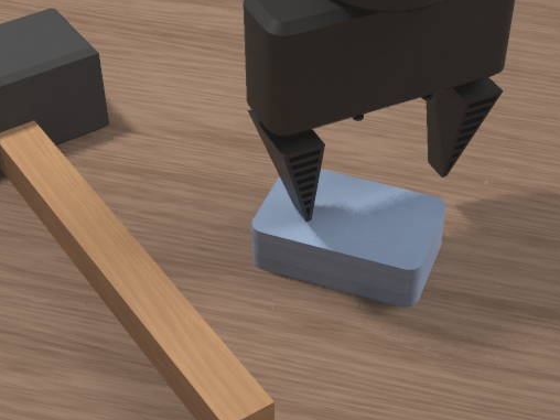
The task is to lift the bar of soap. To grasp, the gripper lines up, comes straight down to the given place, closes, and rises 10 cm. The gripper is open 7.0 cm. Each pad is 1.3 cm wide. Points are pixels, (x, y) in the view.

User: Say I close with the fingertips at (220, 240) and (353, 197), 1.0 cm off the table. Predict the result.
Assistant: A finger hits the bar of soap on the way in.
